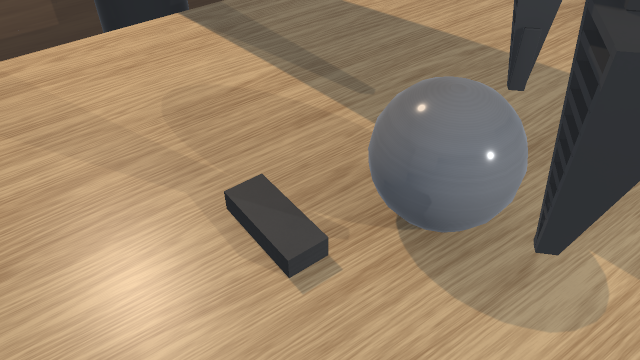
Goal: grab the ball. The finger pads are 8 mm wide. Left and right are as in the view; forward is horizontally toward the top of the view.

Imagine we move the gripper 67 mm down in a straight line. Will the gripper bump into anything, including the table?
Yes.
